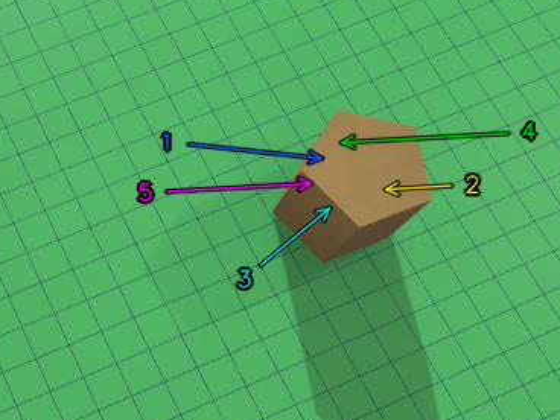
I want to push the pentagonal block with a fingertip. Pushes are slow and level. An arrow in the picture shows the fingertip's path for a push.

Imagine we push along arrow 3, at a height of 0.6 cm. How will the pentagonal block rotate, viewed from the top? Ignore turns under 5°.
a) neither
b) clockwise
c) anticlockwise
a
